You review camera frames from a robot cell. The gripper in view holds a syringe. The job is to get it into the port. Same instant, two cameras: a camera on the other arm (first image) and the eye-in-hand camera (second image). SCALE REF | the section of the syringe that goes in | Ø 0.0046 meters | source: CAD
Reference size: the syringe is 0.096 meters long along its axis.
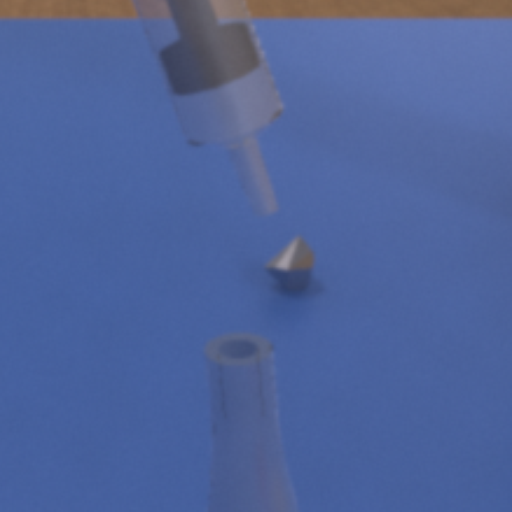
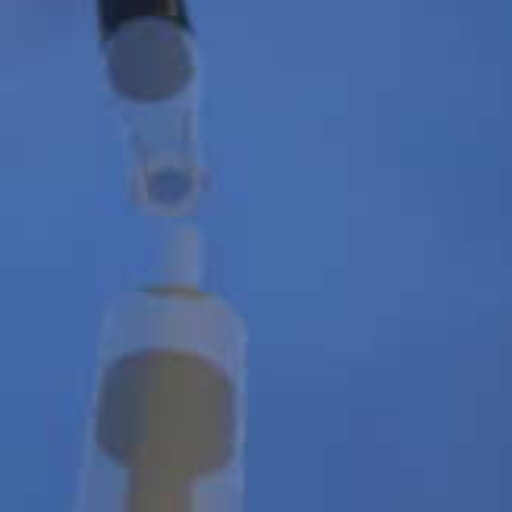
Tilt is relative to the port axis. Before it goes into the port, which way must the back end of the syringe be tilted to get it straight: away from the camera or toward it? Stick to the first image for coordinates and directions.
The back end must be tilted 3° toward the camera.

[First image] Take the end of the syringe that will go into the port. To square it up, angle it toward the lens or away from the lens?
Away from the lens

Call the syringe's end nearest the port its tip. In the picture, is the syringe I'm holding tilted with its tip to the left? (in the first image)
No

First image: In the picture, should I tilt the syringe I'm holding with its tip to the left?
Yes

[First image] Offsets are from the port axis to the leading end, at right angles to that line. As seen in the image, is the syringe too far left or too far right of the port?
Too far right

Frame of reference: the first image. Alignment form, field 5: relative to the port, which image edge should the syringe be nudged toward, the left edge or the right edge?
Left edge

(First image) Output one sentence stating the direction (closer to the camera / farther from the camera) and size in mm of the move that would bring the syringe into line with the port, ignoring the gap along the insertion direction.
Move it 2.7 mm closer to the camera.
